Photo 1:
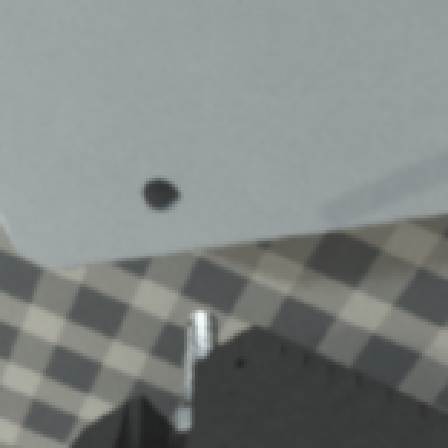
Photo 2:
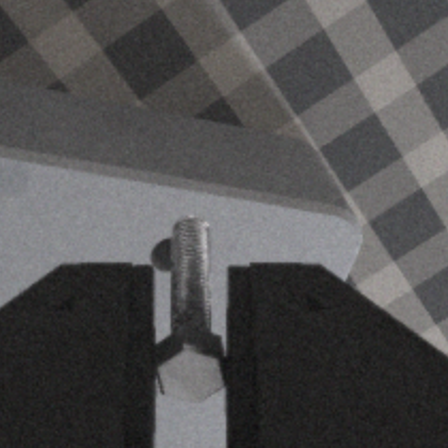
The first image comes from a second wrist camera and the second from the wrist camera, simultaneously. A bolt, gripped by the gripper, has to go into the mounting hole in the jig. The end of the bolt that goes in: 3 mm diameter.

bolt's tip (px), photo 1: (202, 323)
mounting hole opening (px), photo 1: (161, 195)
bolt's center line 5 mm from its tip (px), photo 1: (202, 354)
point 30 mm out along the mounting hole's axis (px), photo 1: (75, 420)
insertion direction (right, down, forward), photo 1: [0.19, -0.70, 0.69]
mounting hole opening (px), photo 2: (171, 254)
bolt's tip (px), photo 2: (190, 230)
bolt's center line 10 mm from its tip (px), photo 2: (190, 307)
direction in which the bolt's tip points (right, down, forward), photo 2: [0.00, -0.61, 0.79]
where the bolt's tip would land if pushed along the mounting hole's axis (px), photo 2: (164, 167)
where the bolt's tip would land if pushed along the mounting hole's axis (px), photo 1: (221, 260)

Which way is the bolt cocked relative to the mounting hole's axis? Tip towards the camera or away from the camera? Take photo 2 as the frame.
away

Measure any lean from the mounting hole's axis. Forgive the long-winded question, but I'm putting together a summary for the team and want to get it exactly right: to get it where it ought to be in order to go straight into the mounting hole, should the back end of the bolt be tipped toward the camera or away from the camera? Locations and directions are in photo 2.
Away

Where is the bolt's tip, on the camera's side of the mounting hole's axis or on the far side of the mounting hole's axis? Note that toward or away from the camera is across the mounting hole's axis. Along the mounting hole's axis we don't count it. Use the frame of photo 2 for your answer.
camera's side

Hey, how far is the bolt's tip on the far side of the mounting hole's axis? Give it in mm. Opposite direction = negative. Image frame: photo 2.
-9

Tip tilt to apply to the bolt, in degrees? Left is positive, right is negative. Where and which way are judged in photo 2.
+13°

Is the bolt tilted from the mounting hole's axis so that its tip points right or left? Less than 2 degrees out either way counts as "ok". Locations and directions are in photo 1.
left

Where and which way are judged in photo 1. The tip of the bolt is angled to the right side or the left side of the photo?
It is angled to the left side.
